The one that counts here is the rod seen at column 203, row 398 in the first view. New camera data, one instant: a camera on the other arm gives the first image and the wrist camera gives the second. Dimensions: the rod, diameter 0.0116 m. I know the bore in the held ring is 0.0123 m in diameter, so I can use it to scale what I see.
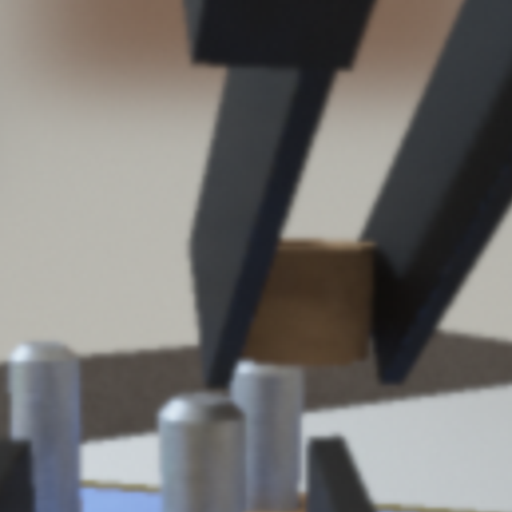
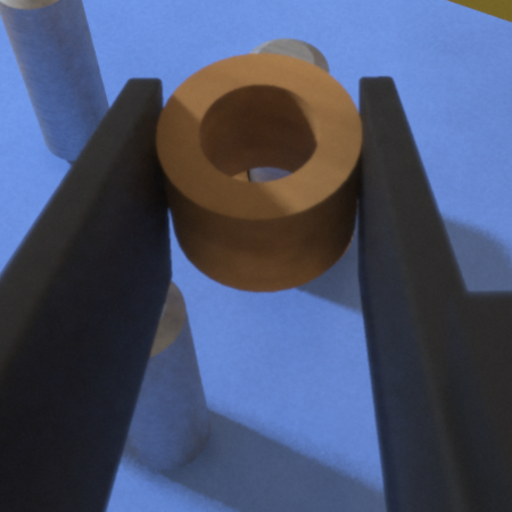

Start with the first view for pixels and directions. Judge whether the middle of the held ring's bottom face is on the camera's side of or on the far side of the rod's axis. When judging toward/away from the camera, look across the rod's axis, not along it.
Far side
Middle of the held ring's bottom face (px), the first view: (294, 355)
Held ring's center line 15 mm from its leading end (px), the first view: (297, 245)
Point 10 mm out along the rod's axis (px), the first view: (203, 322)
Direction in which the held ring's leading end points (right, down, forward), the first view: [-0.02, 0.95, 0.31]
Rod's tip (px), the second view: (132, 305)
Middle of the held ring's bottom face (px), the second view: (264, 212)
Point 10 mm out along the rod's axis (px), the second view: (118, 261)
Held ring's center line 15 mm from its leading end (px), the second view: (259, 134)
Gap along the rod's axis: 4 mm
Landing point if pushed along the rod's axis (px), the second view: (266, 230)
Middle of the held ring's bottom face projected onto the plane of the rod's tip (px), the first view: (294, 384)
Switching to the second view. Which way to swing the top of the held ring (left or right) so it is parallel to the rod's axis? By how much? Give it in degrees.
0°
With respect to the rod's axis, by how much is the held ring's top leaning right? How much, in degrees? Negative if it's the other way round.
0
